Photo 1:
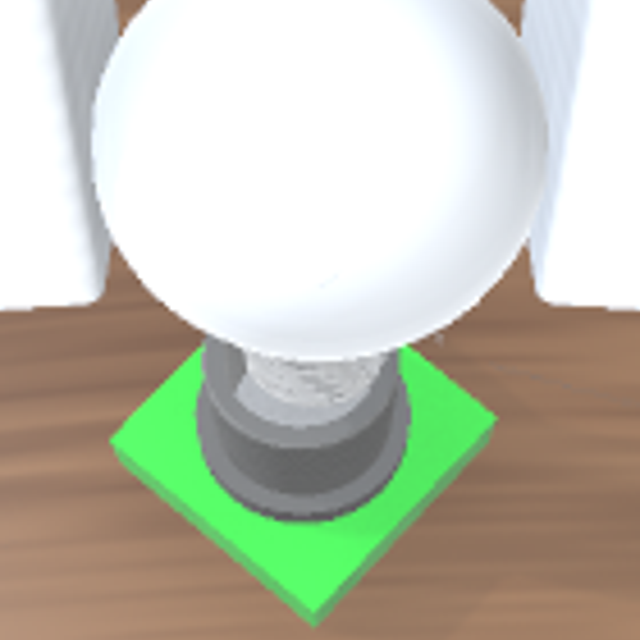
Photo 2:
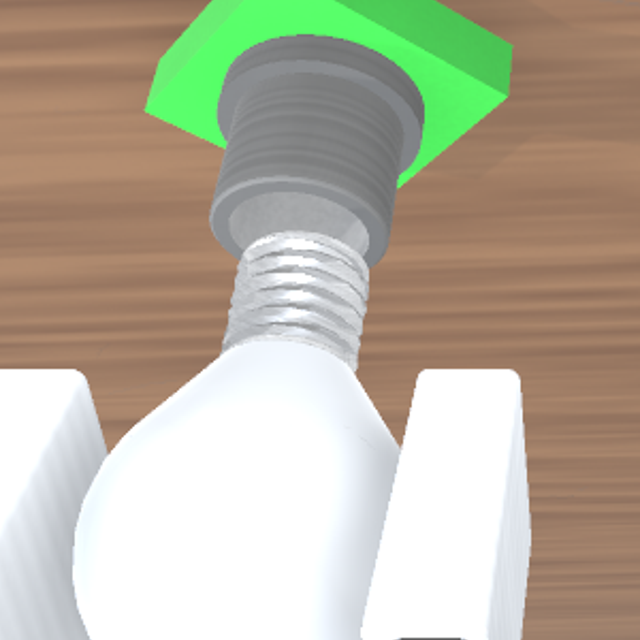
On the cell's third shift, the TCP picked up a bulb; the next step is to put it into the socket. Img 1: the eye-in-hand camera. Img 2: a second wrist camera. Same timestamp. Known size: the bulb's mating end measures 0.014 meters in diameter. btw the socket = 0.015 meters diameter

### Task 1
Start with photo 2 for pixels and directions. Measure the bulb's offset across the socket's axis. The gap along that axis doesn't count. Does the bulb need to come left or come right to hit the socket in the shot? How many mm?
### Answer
Left, 1.4 mm
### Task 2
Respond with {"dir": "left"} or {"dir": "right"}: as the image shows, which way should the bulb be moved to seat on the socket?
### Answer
{"dir": "left"}
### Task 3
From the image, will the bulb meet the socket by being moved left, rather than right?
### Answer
Yes
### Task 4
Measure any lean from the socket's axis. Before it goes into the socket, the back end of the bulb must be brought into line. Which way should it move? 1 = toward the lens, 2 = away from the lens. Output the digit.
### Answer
2
